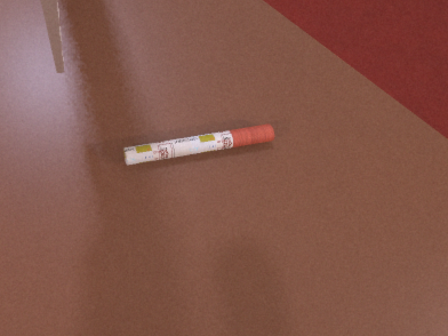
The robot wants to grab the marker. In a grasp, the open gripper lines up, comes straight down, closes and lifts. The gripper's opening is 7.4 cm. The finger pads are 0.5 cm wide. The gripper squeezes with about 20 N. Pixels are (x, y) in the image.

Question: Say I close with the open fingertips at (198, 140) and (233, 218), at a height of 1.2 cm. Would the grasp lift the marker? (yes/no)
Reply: no
